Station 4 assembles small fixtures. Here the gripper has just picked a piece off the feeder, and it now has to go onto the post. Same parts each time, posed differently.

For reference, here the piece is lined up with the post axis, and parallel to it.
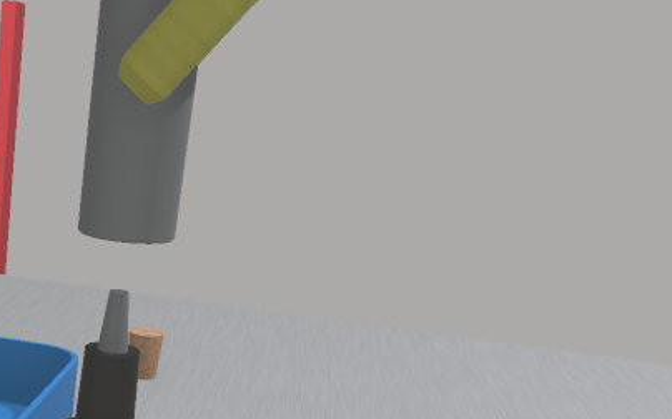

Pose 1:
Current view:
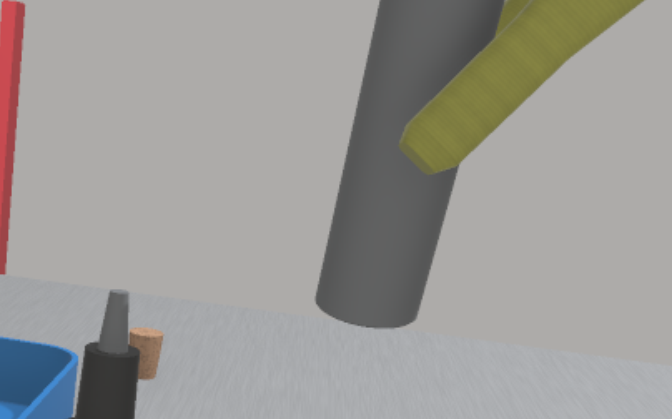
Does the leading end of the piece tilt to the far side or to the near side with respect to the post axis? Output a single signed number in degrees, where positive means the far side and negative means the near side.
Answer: 10

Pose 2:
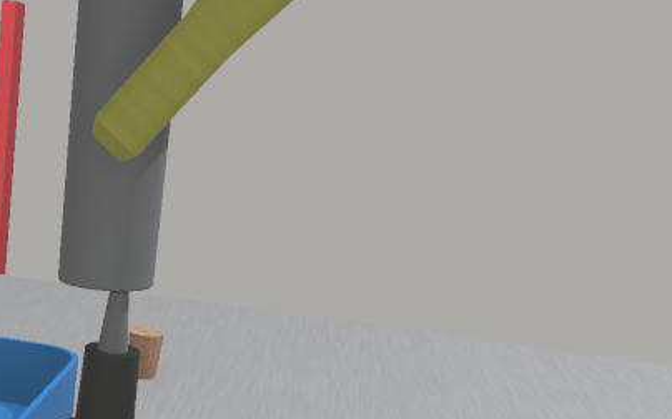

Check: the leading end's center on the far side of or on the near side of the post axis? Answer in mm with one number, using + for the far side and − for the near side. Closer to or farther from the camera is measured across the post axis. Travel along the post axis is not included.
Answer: 0

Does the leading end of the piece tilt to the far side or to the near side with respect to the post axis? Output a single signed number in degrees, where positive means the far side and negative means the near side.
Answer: -2

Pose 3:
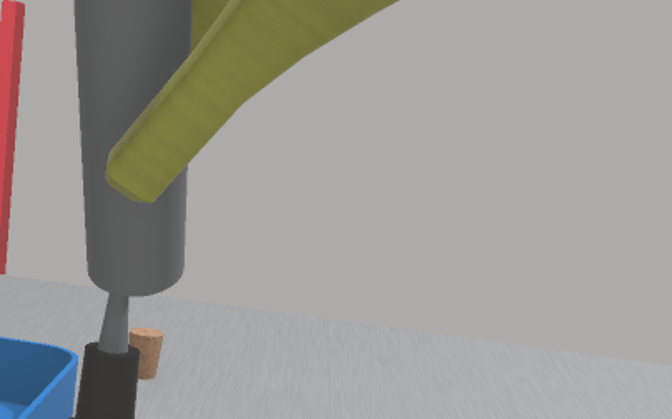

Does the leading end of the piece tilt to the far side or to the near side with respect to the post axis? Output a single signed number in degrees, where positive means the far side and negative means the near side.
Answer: 25

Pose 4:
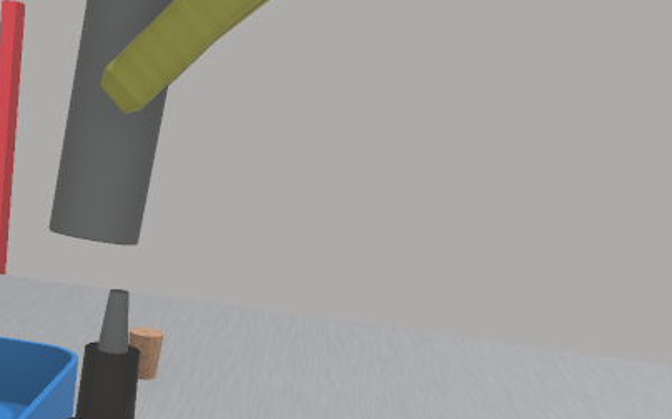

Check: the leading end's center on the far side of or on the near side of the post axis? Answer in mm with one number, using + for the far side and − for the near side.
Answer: 10

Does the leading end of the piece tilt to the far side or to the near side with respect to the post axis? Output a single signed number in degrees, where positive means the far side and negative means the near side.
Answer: -5

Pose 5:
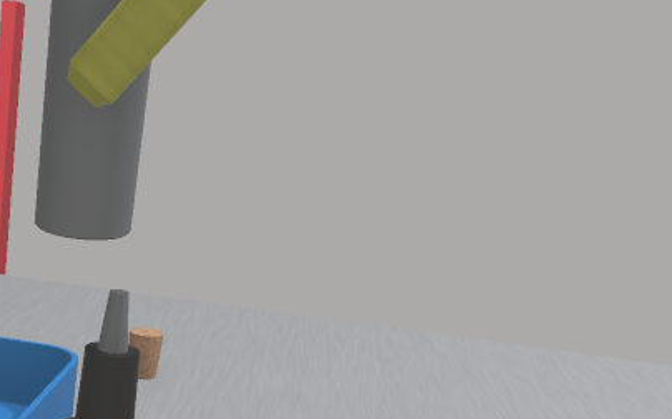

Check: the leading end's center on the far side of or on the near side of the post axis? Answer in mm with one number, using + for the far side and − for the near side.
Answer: 1

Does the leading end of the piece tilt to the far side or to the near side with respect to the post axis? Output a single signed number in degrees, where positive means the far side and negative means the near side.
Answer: 6

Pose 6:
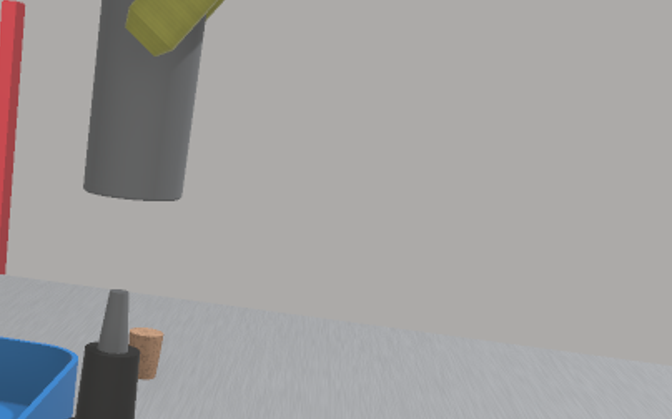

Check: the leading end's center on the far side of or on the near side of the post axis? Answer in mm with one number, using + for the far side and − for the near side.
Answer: 0

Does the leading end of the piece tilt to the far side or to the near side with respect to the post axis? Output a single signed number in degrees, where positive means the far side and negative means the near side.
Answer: 0

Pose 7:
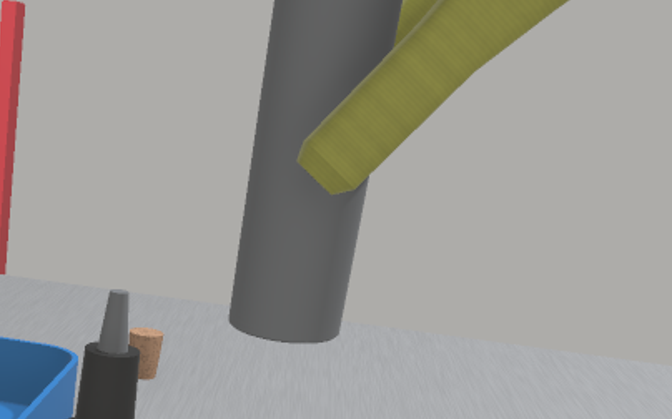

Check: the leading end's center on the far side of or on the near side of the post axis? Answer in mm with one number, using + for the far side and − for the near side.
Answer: -15

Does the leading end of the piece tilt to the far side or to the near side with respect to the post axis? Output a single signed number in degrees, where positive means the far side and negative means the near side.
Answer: 2
